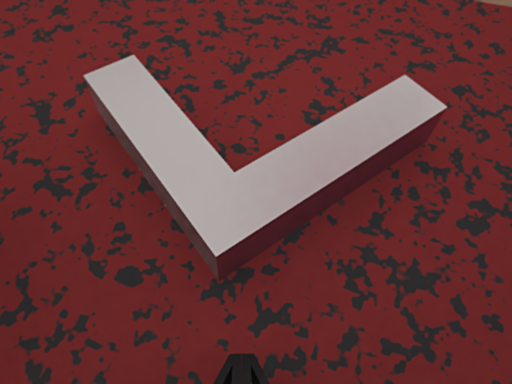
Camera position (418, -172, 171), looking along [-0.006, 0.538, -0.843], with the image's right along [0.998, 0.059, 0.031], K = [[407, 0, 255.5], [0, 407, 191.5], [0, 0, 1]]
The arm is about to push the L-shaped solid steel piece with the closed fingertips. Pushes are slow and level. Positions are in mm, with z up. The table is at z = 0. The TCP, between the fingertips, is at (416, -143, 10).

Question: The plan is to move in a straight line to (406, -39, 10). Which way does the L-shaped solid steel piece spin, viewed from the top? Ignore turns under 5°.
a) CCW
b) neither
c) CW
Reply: c

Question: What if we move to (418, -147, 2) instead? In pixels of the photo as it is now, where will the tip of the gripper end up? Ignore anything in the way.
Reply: (247, 373)
